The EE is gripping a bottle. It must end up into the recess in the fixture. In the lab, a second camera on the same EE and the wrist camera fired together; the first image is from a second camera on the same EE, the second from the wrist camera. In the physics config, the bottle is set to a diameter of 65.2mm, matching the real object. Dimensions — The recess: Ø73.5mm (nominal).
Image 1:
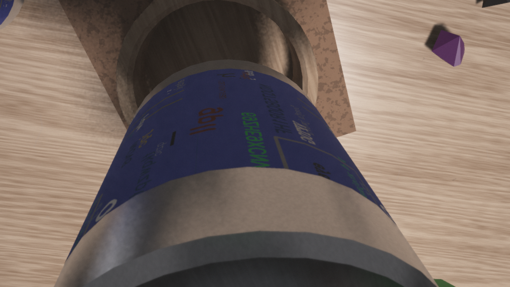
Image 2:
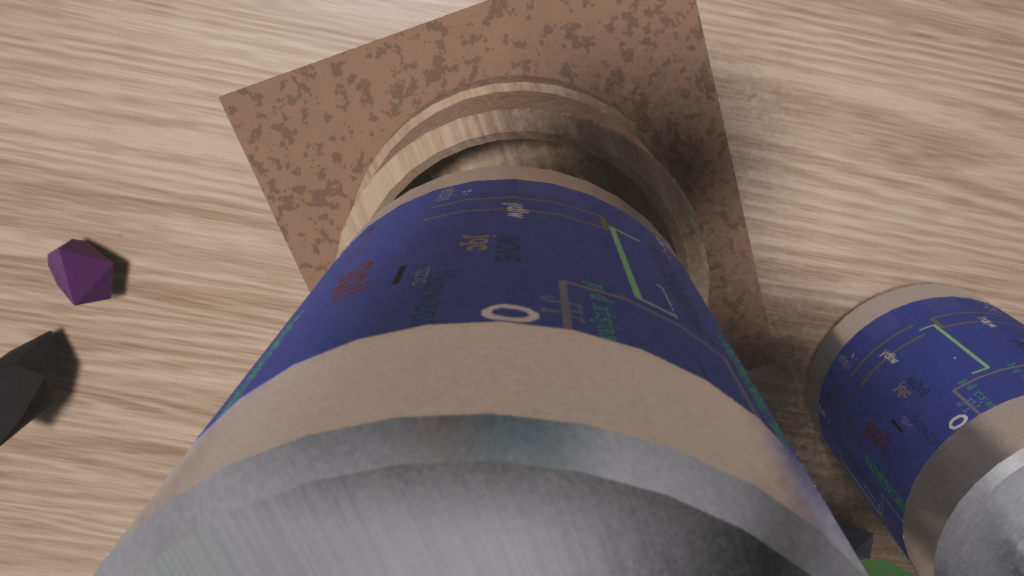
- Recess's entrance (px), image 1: (219, 91)
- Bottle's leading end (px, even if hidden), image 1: (228, 153)
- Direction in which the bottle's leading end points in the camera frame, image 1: [-0.10, -0.45, 0.89]
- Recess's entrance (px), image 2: (521, 299)
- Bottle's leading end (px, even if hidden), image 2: (509, 351)
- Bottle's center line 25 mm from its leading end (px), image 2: (504, 425)
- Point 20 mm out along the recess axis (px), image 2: (524, 337)
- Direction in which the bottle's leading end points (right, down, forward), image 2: [0.02, -0.35, 0.94]
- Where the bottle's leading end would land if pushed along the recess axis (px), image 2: (507, 264)
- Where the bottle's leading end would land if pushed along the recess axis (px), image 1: (227, 110)

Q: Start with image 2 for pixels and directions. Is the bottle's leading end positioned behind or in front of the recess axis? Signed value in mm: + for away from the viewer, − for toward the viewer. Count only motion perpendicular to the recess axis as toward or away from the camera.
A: -8.8

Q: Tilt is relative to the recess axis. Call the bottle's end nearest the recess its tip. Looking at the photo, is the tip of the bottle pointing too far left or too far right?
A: It's pointing too far right.

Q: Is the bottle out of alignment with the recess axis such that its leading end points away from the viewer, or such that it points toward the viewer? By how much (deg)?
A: 2 deg away

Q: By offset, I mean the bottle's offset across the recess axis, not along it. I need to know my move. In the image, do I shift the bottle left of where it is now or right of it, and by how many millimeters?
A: Right of it, 3.0 mm

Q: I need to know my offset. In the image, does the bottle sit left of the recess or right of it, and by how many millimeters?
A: Left of it, 3.0 mm

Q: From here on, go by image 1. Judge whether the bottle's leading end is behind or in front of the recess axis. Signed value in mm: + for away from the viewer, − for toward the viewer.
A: 8.5

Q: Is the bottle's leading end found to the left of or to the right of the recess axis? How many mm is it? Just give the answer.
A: 3.7 mm right

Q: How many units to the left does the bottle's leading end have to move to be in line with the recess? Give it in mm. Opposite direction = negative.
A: 3.7
